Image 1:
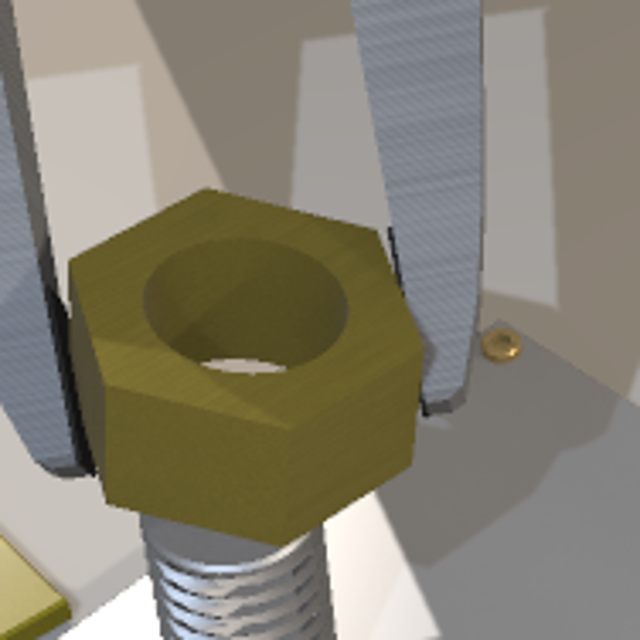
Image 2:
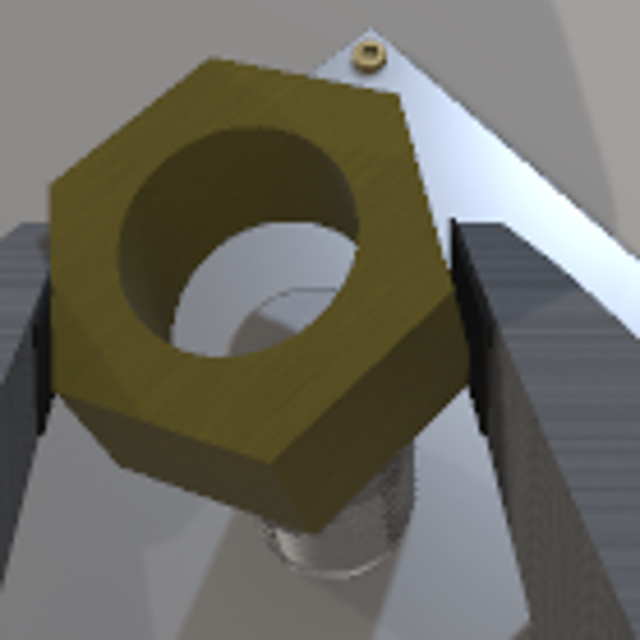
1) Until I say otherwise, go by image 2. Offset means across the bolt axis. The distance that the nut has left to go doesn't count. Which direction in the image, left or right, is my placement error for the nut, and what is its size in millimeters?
Left, 2.9 mm
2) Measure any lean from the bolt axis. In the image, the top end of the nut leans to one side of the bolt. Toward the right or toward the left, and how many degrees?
Toward the left, 7.3°
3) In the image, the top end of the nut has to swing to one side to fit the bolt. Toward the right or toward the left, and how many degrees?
Toward the right, 7.3°
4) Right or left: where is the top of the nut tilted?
left
